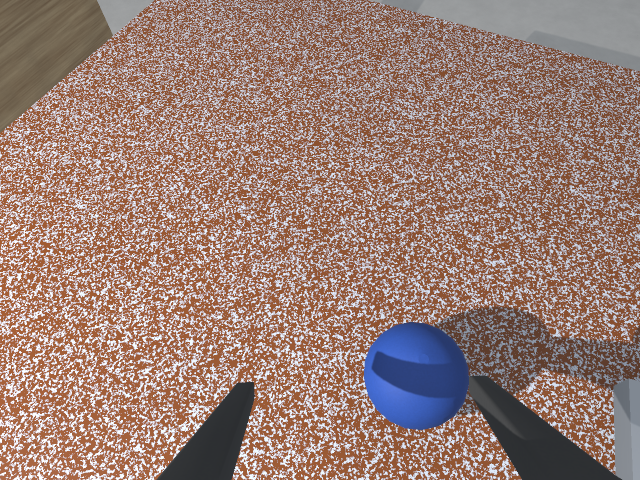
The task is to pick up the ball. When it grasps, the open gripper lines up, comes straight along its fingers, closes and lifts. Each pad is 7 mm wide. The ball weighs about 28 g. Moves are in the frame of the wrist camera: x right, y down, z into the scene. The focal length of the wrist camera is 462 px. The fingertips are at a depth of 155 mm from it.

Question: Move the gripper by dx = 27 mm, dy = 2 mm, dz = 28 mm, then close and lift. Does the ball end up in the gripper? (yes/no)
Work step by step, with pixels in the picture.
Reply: Open fingertips: (332, 371) and (515, 366)
Their height above the table: 42 mm
Way in: clear.
The fingers overlap it by 4 mm from their tips.
They meet a corner or a slope.
That's too steep for friction to hold.
Answer: no
